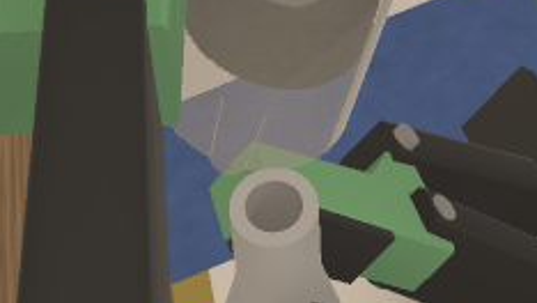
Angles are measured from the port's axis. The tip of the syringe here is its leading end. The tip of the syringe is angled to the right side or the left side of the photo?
It is angled to the left side.
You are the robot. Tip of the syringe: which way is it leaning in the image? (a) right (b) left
b
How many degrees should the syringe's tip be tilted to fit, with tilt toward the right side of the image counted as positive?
15°
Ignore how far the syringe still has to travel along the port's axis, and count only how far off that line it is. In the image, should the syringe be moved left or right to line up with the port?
Right
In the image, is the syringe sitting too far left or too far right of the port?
Left
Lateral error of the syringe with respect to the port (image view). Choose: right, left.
Left
